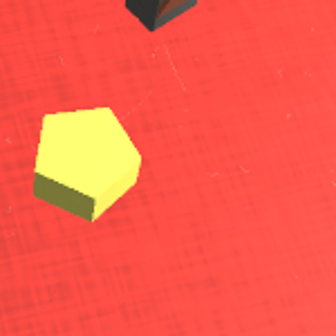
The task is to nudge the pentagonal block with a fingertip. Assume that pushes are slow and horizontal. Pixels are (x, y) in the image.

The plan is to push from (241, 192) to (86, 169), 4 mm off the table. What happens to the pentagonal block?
It slides along with almost no turn.
